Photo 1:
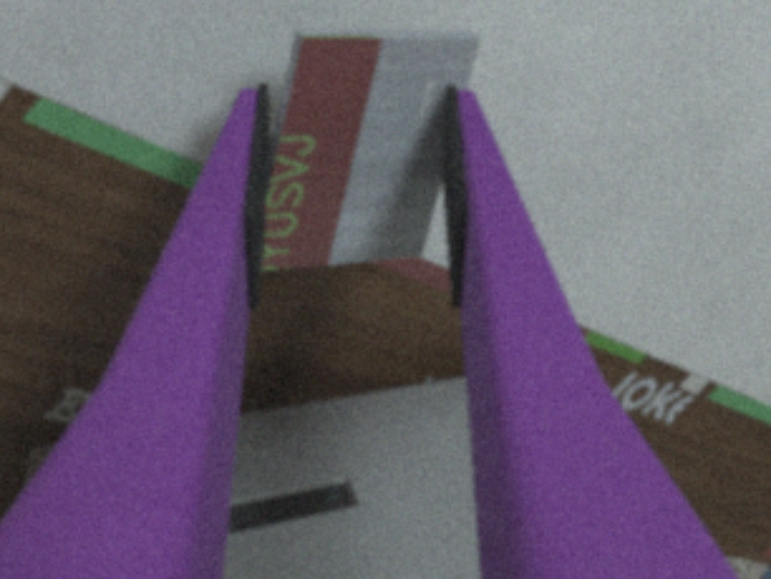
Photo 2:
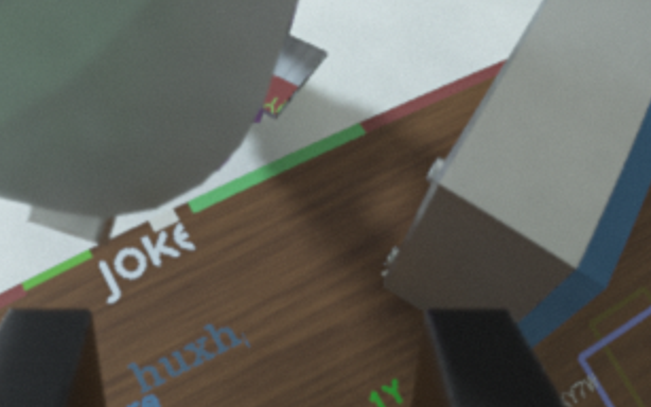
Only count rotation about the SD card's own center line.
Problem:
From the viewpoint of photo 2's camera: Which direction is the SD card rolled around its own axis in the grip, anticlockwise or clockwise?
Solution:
Clockwise

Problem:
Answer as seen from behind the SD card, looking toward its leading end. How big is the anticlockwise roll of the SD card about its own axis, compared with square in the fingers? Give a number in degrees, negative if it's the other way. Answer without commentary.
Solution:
24

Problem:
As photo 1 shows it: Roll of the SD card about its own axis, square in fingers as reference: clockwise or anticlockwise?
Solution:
Anticlockwise

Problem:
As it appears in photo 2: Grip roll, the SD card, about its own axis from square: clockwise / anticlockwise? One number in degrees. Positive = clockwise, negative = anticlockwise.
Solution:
24
